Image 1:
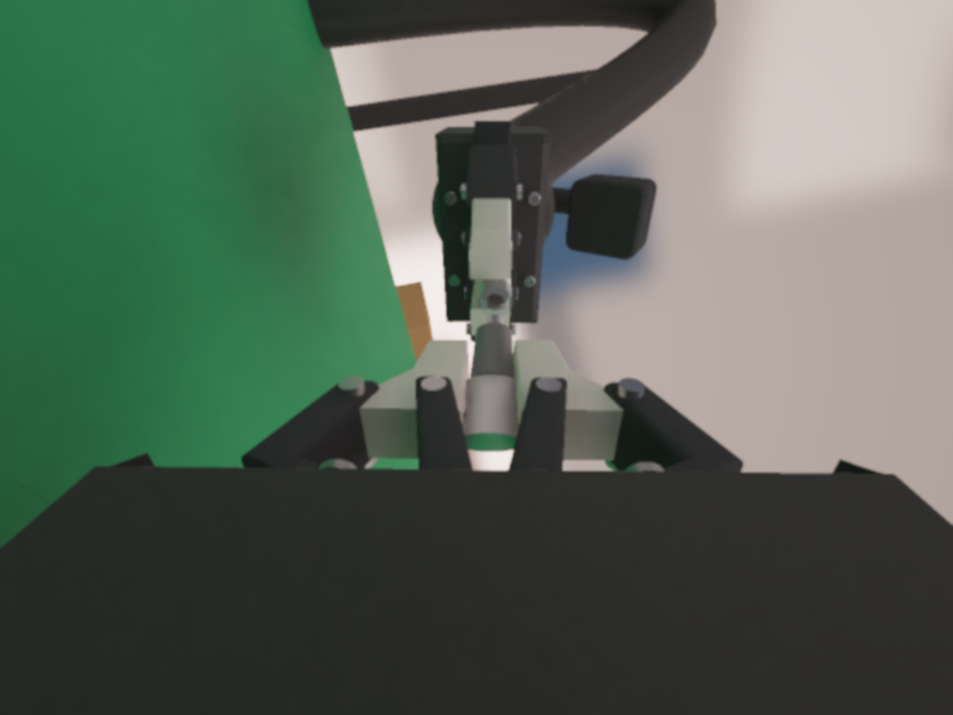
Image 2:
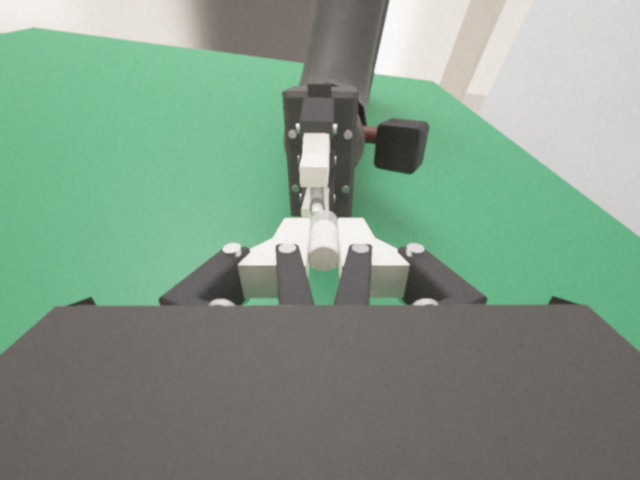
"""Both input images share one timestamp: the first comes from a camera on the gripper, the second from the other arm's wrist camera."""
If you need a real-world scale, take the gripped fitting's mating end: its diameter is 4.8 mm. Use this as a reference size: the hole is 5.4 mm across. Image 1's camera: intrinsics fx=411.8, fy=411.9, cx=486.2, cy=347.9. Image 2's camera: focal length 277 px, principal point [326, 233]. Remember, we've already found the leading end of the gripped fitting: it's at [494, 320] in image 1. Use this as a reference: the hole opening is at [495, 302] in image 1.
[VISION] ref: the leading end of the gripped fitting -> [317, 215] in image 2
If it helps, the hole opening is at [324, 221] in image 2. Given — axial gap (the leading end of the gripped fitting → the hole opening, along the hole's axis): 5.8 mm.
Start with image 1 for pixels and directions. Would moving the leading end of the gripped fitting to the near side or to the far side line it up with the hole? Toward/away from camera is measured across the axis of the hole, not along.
Near side
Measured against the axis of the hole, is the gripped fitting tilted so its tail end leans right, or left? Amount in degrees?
Left, 1°
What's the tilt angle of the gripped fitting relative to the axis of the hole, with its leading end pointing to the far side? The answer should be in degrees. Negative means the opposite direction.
-2
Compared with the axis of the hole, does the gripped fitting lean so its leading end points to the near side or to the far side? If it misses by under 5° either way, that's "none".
none
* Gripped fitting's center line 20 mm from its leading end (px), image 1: [492, 361]
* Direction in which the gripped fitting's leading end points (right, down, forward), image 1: [0.03, -0.54, 0.84]
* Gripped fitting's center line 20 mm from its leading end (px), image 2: [317, 195]
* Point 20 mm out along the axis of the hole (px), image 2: [324, 200]
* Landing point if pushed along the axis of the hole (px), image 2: [316, 222]
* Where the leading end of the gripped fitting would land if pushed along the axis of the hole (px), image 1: [494, 311]
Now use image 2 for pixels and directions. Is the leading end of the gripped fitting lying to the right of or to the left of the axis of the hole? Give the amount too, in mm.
Left, 2.9 mm
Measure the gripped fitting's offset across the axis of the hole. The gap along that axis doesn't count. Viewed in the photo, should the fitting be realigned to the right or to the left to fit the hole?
Right
